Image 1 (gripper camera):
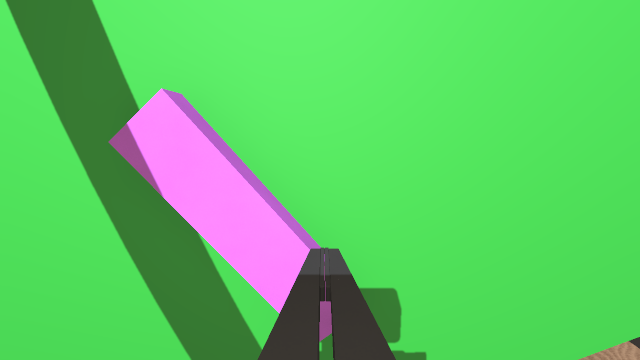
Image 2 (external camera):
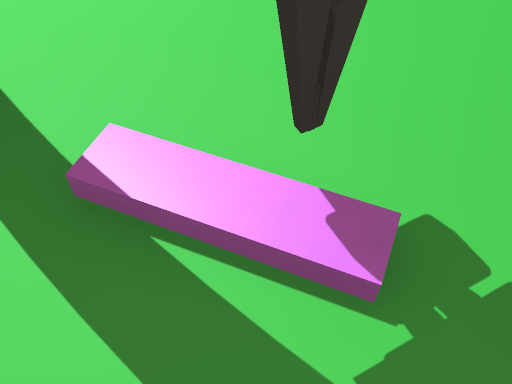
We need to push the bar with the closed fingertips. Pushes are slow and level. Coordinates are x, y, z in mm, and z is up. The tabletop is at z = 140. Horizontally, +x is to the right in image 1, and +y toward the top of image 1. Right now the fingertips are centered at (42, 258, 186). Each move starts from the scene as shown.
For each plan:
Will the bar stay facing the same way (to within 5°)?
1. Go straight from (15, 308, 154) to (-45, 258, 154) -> No
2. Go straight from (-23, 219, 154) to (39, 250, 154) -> No
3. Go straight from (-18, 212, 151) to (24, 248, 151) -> No
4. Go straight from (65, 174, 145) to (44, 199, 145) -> Yes
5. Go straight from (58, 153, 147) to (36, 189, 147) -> Yes
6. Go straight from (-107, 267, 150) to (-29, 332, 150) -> No
